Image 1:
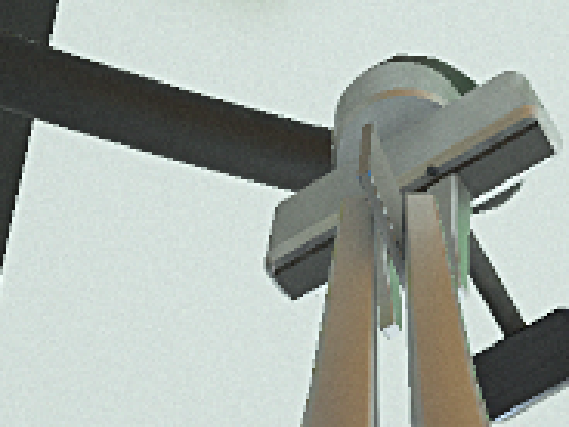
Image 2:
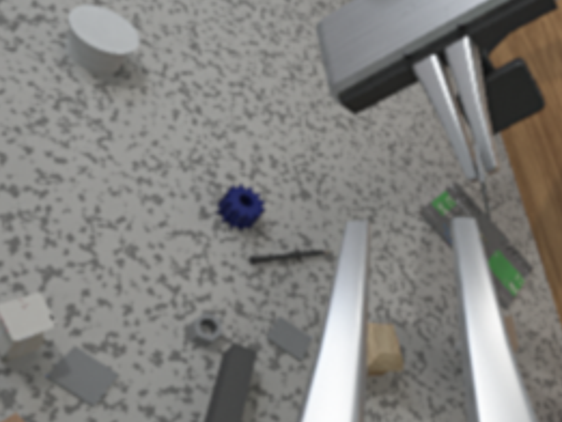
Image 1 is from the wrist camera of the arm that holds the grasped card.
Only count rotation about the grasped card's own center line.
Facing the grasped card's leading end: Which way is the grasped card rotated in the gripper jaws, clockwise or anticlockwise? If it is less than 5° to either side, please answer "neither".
Clockwise
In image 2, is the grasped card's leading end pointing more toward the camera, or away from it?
Toward
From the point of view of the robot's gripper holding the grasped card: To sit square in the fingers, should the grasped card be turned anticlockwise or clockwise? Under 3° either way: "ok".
Clockwise
